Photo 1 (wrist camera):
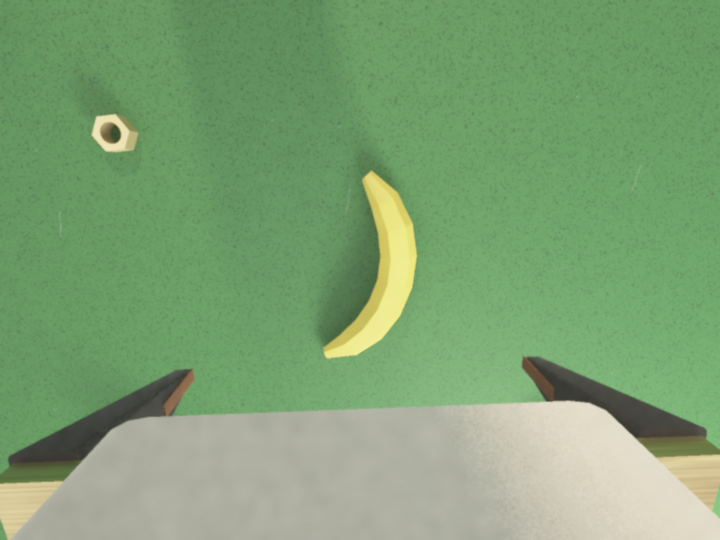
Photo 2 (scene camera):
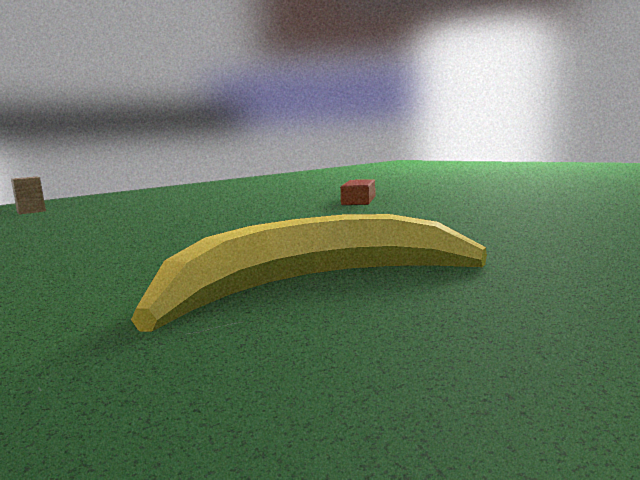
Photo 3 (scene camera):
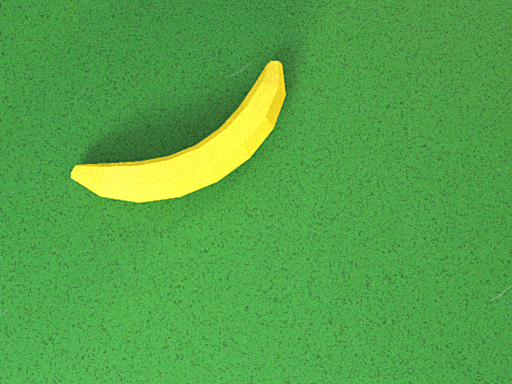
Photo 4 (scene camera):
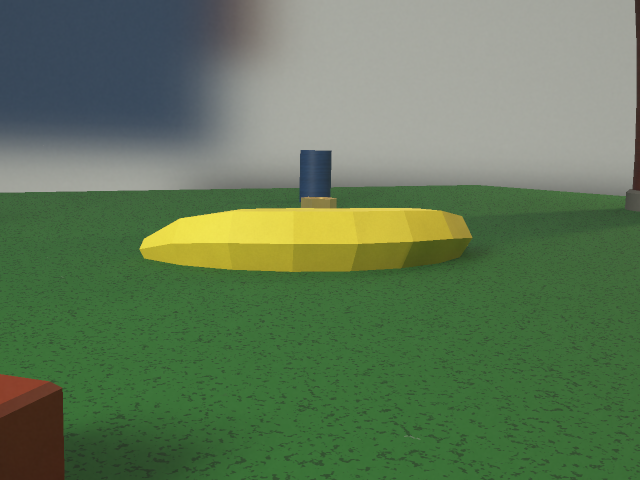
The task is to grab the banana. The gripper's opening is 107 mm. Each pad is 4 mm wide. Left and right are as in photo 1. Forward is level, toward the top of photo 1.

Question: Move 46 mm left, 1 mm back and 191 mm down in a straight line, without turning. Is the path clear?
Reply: Yes.
